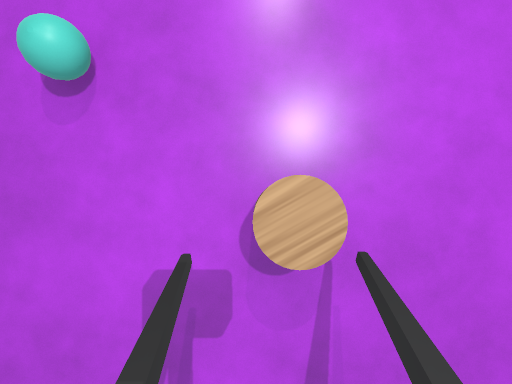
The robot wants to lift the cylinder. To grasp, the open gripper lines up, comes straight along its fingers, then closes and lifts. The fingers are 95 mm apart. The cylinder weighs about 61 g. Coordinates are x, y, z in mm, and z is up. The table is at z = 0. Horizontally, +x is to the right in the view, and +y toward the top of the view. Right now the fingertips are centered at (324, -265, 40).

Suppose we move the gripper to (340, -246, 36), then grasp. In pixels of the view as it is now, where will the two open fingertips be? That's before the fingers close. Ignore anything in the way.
(220, 225) and (380, 223)

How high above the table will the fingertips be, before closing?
36 mm

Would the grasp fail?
No

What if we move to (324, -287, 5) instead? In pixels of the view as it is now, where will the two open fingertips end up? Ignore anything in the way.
(203, 276) and (337, 275)

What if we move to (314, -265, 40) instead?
(172, 257) and (338, 256)
